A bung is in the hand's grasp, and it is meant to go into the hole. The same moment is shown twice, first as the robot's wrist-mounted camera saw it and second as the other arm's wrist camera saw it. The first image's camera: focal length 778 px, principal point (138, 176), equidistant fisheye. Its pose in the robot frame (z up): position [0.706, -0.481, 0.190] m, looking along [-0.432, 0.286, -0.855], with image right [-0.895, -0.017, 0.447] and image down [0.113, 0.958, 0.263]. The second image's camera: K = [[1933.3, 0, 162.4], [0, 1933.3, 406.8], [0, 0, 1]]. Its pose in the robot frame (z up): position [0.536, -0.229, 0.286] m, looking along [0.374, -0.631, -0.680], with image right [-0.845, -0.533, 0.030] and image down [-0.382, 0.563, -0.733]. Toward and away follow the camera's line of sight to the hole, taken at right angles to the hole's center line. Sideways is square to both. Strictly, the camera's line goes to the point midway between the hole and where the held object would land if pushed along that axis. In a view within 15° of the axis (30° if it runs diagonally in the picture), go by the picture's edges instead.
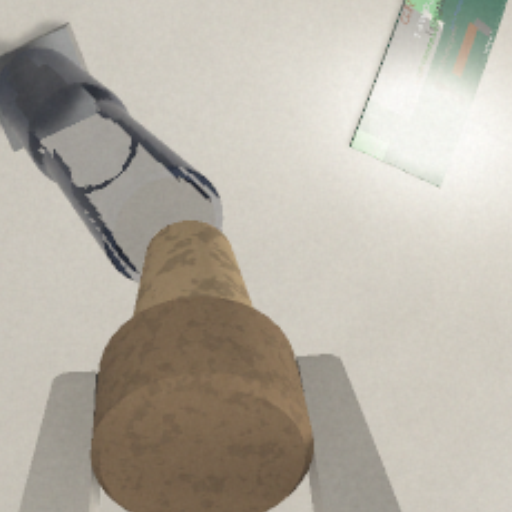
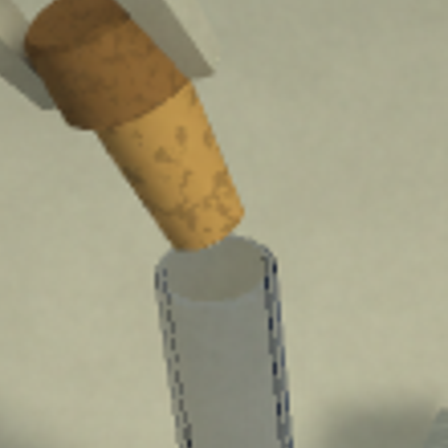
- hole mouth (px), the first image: (165, 228)
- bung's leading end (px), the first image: (189, 259)
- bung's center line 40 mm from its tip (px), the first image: (202, 461)
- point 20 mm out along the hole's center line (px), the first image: (220, 287)
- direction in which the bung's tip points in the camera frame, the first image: [0.02, -0.41, 0.91]
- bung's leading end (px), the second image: (207, 226)
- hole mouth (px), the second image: (215, 269)
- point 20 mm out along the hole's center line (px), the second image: (202, 165)
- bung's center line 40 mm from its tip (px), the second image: (90, 8)
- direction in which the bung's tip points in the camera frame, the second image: [0.44, 0.74, 0.51]
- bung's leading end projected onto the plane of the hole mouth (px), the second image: (212, 273)
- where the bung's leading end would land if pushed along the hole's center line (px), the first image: (166, 233)
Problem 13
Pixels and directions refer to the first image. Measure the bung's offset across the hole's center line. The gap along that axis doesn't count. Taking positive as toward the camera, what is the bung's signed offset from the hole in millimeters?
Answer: -0.8 mm
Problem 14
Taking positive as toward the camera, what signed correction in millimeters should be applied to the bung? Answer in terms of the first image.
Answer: +0.8 mm
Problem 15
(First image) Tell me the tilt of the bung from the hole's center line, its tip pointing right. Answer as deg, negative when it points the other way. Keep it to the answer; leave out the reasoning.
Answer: 18
